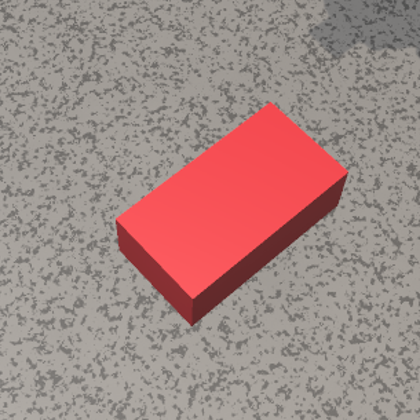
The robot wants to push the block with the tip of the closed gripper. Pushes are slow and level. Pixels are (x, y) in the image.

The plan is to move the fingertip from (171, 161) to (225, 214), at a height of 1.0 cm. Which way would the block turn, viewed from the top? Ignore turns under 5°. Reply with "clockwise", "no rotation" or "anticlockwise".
no rotation
